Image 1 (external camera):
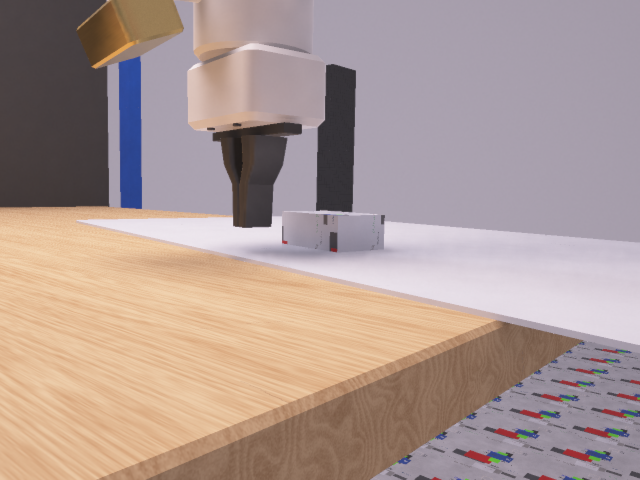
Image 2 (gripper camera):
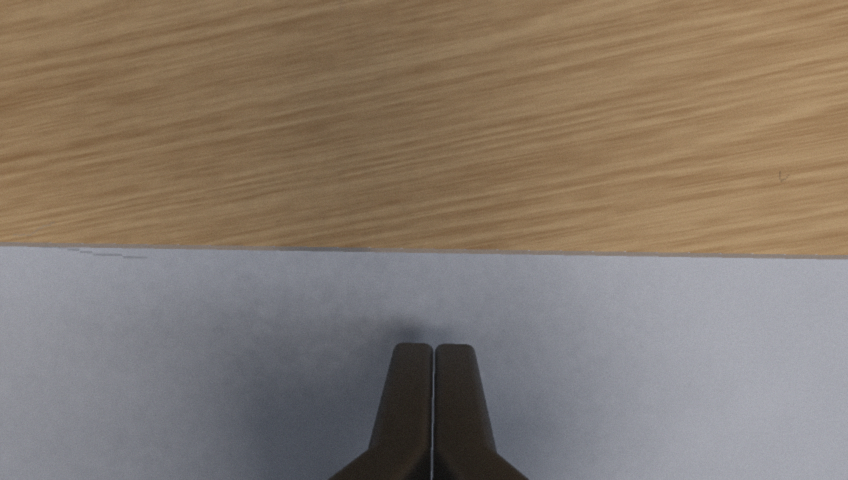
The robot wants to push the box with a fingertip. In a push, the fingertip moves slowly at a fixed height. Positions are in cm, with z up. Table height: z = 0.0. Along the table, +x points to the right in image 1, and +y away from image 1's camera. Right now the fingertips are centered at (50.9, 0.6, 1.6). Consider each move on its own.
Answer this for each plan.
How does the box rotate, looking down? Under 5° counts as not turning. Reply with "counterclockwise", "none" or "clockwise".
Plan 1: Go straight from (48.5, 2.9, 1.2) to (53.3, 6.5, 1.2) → clockwise
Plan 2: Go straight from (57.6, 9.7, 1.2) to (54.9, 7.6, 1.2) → counterclockwise
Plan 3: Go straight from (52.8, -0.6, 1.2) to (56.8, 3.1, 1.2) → counterclockwise
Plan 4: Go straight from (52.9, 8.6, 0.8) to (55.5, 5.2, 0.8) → none
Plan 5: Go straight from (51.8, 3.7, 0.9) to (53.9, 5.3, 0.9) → clockwise
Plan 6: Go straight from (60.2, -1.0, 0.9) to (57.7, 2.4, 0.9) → none
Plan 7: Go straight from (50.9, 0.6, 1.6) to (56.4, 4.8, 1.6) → none
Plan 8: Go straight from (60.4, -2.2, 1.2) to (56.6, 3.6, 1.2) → none
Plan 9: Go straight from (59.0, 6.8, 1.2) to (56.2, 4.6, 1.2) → none
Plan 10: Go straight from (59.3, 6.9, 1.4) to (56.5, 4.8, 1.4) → none
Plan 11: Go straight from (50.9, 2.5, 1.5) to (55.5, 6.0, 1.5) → clockwise
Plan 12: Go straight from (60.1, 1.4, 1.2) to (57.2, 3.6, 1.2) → none
